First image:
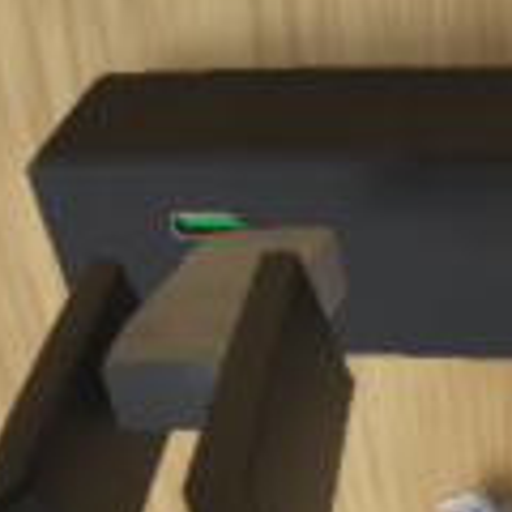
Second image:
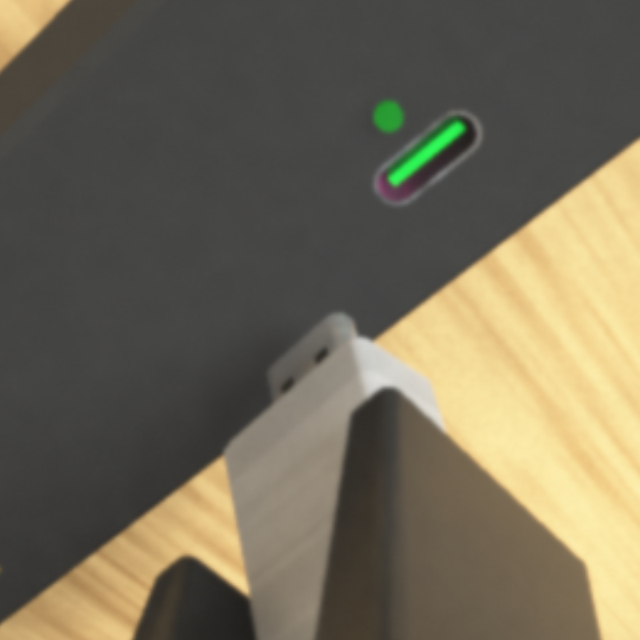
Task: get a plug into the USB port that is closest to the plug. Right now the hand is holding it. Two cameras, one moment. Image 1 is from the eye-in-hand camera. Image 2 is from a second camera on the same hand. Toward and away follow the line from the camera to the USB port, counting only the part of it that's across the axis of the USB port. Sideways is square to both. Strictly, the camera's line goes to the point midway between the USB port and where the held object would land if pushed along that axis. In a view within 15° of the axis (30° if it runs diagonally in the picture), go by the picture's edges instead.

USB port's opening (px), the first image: (205,226)
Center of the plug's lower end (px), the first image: (302,235)
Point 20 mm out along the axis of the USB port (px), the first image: (140,342)
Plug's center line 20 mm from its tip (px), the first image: (229,322)
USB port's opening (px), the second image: (427,159)
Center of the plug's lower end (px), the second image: (309,348)
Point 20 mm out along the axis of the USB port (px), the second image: (448,312)
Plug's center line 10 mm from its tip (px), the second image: (333,444)
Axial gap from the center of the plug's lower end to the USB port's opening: 5.7 mm
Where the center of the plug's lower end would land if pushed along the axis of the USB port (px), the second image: (309,306)
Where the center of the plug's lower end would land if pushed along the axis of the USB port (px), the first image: (318,203)
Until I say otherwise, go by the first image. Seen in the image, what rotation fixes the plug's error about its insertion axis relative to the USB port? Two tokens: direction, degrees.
clockwise 4
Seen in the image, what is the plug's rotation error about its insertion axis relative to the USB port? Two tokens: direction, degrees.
anticlockwise 4
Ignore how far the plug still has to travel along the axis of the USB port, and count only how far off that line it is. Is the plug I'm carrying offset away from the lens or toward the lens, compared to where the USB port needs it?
It's offset toward the lens.
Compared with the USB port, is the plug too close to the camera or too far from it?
Too close
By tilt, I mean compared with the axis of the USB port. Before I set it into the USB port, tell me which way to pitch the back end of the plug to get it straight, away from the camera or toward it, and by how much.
Away from the camera by 10°
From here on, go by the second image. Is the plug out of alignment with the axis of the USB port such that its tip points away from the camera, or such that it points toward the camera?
Toward
